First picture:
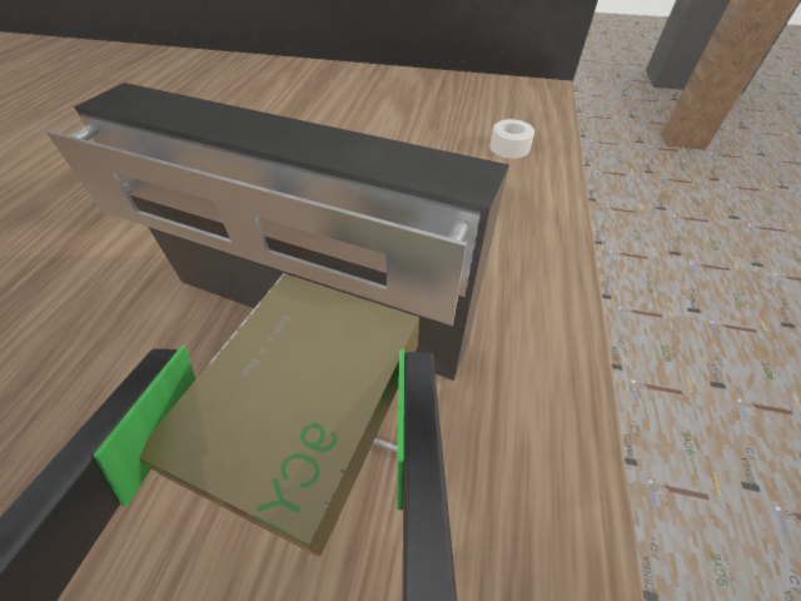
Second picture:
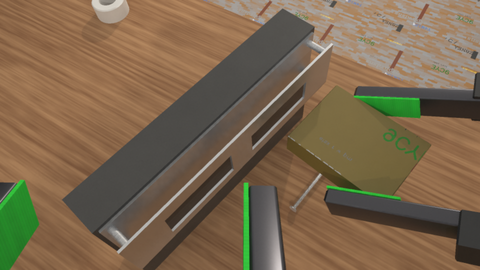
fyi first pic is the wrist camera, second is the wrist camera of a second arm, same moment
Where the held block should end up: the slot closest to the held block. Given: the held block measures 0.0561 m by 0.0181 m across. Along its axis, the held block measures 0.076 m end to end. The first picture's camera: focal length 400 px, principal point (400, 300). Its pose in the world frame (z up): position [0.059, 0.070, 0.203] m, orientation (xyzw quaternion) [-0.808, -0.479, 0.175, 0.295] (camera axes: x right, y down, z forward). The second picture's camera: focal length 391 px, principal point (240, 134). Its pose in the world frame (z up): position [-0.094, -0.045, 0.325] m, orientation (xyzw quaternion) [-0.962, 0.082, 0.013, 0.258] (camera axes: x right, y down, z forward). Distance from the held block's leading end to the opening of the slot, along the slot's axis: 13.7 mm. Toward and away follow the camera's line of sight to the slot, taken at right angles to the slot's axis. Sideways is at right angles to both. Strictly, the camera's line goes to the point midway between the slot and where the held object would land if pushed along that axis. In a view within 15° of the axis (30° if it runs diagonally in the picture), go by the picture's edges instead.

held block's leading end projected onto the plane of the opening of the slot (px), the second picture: (296, 106)
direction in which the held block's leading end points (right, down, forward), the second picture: [-0.74, -0.57, 0.37]
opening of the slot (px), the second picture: (279, 115)
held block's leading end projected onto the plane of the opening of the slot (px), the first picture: (366, 284)
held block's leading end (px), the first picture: (351, 308)

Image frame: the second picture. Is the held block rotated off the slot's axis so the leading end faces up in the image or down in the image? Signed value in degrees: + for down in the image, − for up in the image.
0
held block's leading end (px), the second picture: (311, 116)
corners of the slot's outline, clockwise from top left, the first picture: (254, 215), (385, 254), (387, 289), (266, 251)
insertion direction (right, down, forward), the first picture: [0.39, -0.71, 0.59]
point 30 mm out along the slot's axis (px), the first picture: (278, 306)
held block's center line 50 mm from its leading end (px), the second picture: (370, 156)

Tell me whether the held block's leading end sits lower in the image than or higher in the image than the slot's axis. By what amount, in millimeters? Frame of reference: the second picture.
higher, 12.5 mm
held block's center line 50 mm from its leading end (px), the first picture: (278, 424)

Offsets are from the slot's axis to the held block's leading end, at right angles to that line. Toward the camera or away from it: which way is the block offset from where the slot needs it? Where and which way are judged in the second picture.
Away

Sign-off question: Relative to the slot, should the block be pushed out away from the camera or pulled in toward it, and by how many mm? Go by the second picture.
In toward the camera, 18.3 mm
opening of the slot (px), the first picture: (320, 252)
